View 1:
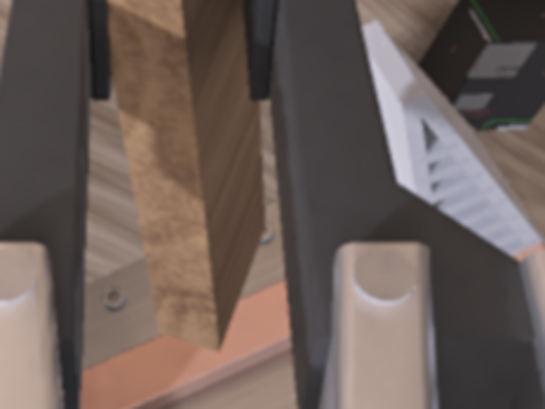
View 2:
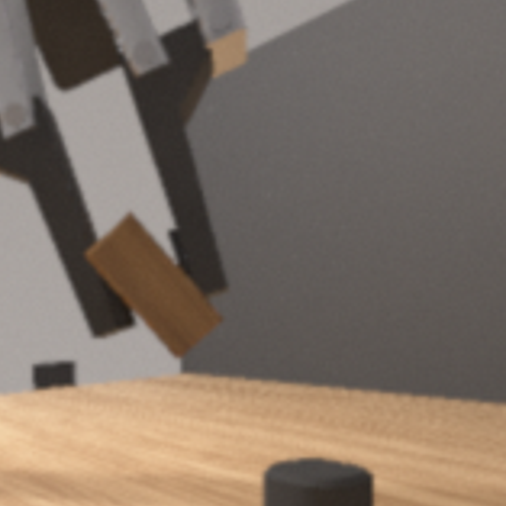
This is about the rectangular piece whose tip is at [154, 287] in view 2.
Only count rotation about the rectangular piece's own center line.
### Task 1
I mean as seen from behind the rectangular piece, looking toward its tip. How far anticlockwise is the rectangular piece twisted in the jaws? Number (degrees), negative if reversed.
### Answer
-21.3
